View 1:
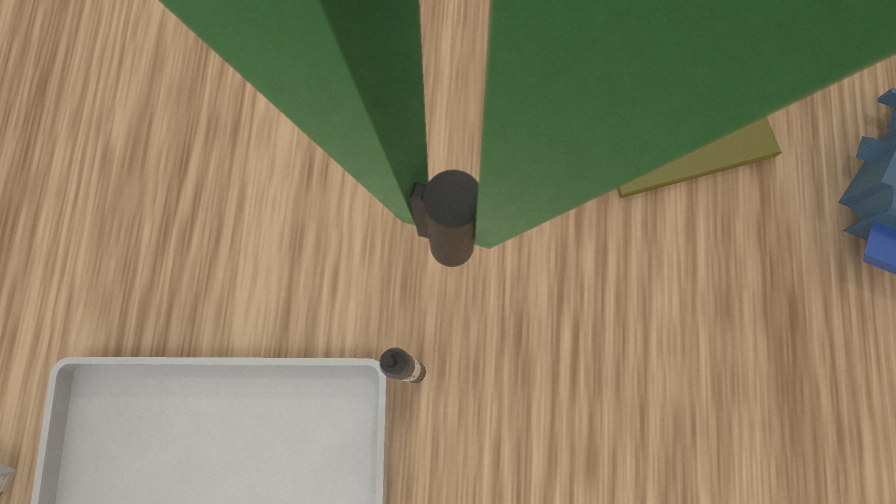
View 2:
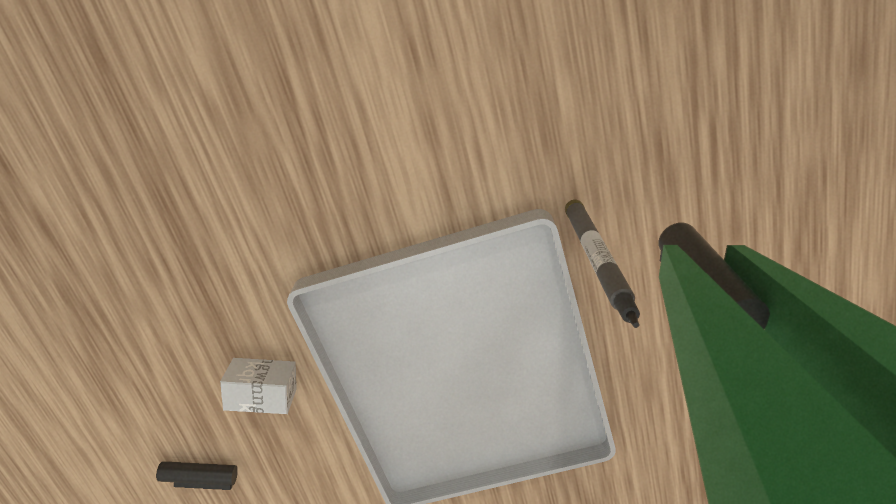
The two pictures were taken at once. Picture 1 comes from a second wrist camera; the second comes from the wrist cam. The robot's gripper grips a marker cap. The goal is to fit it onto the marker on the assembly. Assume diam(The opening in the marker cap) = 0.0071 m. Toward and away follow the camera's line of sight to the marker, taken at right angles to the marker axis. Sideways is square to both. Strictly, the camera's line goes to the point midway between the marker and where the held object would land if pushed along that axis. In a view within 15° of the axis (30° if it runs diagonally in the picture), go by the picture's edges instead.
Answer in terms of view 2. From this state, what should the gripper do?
Move the marker cap 22.3 mm left and 20.4 mm to the far side. Then slide it straight on.
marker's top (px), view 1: (388, 360)
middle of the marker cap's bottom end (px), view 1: (452, 245)
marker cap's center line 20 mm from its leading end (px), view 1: (452, 225)
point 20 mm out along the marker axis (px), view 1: (377, 355)
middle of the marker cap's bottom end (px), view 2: (677, 239)
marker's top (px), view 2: (636, 325)
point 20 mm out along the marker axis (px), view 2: (657, 365)
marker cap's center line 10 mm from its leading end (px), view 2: (691, 256)
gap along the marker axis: 4.4 mm
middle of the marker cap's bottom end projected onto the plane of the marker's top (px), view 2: (671, 233)
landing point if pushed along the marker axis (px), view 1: (452, 249)
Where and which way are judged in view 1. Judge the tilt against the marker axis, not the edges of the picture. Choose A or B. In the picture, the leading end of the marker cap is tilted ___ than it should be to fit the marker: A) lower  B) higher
B
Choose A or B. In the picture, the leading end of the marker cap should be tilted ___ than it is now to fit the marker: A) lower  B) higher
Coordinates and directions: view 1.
A
